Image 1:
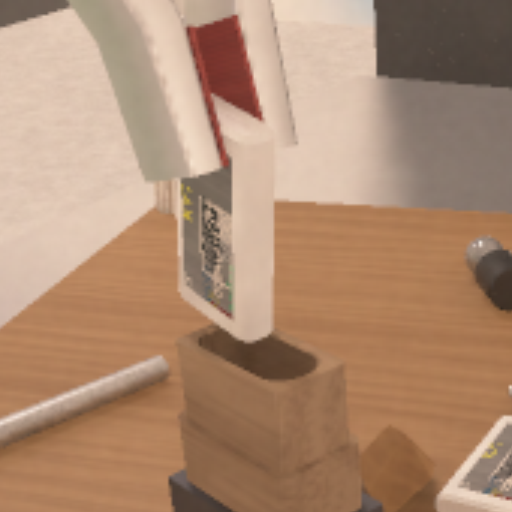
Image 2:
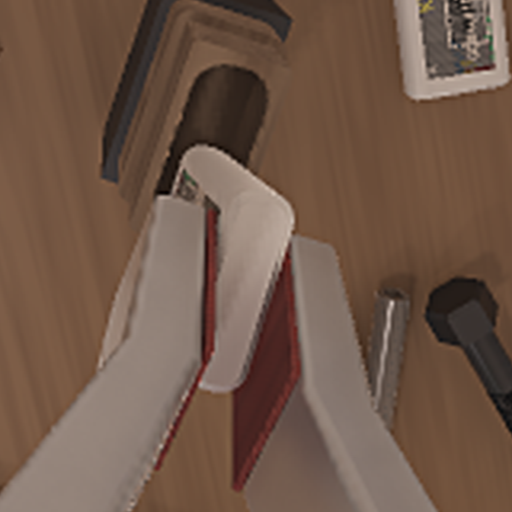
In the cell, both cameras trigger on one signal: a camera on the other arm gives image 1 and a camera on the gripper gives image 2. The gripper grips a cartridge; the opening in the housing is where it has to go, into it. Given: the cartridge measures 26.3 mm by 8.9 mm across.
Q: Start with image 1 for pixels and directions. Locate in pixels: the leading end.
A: (225, 314)

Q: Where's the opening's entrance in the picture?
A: (257, 350)

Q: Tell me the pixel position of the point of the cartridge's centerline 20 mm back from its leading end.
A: (224, 235)

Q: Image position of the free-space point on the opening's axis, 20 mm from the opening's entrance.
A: (248, 263)

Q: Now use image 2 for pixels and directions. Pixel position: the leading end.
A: (188, 219)

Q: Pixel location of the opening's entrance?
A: (211, 150)

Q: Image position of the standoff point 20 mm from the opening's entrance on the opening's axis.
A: (222, 188)

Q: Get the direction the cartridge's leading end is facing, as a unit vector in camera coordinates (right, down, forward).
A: [-0.17, 0.01, 0.98]

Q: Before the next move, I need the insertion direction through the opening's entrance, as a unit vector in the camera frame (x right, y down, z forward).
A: [-0.10, -0.15, 0.98]

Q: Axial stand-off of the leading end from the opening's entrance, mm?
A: 4.5 mm

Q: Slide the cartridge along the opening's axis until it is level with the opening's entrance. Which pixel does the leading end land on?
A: (186, 210)

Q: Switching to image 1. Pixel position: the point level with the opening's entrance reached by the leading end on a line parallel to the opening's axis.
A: (227, 333)

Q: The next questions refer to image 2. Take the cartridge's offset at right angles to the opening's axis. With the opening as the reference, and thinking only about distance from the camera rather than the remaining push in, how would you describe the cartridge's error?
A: Further from the camera than the target

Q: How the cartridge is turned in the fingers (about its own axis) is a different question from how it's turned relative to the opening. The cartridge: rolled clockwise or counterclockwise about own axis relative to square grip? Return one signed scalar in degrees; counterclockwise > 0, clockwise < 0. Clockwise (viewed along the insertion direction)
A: 0.2

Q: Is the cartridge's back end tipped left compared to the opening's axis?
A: no

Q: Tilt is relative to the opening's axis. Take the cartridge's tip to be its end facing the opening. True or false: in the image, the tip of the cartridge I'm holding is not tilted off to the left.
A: False

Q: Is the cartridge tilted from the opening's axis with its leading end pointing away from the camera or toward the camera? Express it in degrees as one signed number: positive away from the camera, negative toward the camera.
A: 8.5

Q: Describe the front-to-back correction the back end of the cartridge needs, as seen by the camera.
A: Leaning away from the camera
